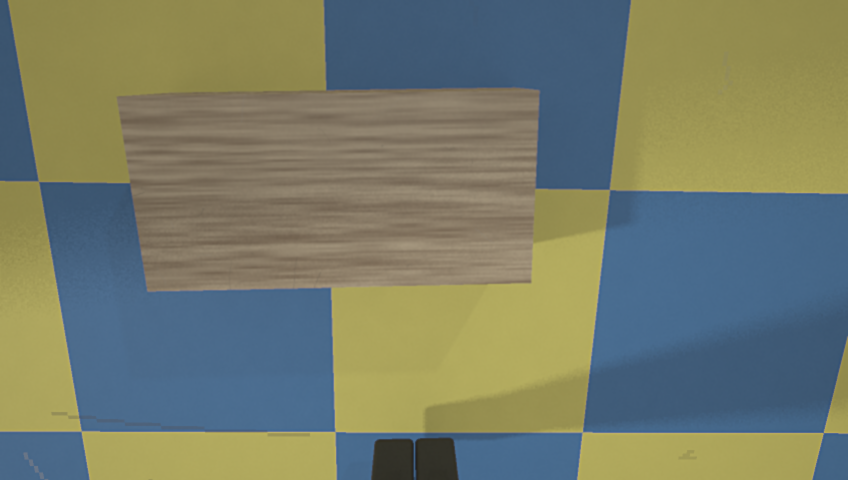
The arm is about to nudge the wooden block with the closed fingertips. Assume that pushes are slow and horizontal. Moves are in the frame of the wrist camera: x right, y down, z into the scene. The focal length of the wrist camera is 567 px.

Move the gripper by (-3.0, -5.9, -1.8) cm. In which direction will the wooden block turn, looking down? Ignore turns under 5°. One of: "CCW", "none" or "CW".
CW

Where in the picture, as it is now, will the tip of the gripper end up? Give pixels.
(213, 109)

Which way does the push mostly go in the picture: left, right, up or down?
up

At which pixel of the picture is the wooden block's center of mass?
(342, 183)

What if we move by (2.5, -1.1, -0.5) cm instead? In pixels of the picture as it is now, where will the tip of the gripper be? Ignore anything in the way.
(554, 403)

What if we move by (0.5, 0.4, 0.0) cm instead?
(440, 479)
